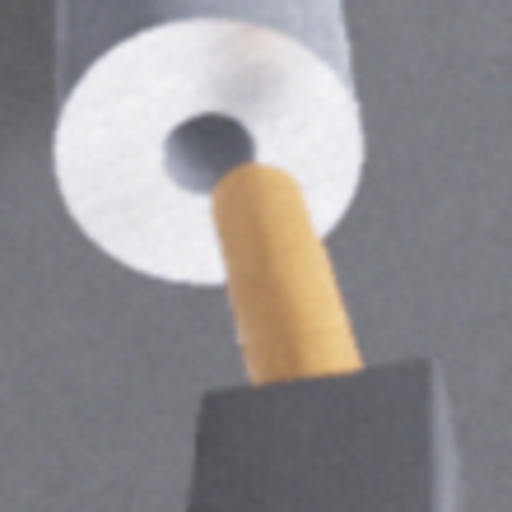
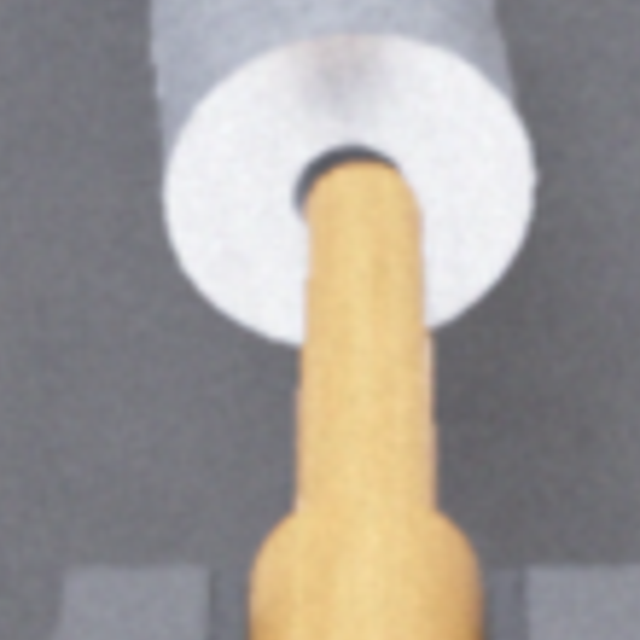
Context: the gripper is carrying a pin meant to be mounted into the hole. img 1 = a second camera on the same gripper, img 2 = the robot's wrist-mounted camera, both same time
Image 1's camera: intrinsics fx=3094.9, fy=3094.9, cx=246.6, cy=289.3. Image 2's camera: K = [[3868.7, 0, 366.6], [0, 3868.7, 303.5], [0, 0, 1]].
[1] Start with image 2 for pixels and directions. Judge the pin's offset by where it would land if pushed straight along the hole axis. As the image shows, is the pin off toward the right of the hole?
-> Yes

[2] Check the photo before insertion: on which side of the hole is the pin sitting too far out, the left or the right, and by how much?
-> The right, 0.7 mm

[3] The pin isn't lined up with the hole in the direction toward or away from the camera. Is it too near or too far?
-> Too near

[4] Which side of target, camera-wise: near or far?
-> Near.

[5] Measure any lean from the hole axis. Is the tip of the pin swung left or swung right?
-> It's swung right.

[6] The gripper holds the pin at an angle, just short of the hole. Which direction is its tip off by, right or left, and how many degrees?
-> Right, 4.1 degrees

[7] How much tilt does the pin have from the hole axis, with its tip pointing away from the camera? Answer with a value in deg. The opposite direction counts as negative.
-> +6.0

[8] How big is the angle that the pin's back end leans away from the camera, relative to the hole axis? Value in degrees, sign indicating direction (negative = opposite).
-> -6.0

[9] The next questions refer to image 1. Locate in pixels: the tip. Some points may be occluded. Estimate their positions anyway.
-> (256, 201)

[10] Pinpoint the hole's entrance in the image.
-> (208, 154)

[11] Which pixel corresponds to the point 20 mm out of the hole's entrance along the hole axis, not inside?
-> (221, 324)

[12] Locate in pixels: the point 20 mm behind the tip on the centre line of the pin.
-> (298, 349)

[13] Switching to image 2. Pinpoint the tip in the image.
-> (365, 210)

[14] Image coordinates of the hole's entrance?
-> (350, 194)

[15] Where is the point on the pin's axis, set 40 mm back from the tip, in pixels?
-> (366, 609)

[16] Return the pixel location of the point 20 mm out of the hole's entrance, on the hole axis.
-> (382, 397)

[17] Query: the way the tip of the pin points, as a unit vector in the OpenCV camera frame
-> [0.00, -0.47, 0.88]

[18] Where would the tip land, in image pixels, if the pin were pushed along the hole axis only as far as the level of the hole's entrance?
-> (355, 150)

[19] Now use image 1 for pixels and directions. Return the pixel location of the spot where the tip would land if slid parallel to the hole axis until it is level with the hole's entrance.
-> (251, 150)

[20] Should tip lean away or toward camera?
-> toward

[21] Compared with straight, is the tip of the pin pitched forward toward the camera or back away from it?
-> The tip is pitched back away from the camera.
